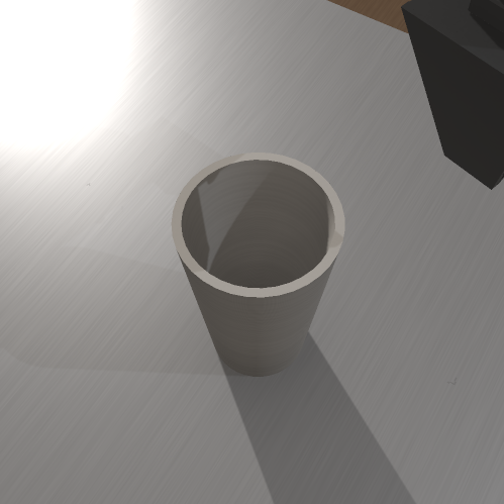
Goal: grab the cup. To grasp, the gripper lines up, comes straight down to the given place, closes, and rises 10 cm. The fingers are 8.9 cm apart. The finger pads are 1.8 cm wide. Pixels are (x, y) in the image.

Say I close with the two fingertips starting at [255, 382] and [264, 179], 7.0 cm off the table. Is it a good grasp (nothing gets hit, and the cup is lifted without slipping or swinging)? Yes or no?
Yes
